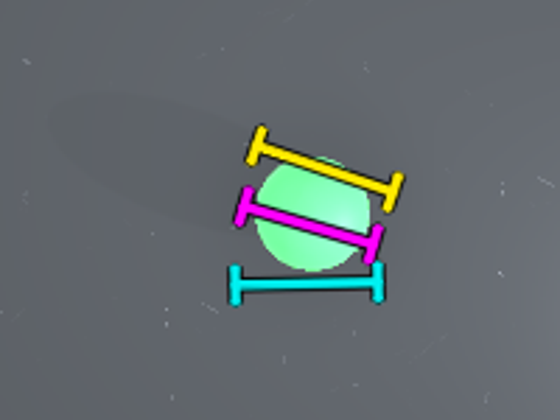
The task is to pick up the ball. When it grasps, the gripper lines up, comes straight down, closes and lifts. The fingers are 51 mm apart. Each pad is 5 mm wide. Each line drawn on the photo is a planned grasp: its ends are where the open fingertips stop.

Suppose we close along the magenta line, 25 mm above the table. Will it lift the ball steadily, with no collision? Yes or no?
Yes
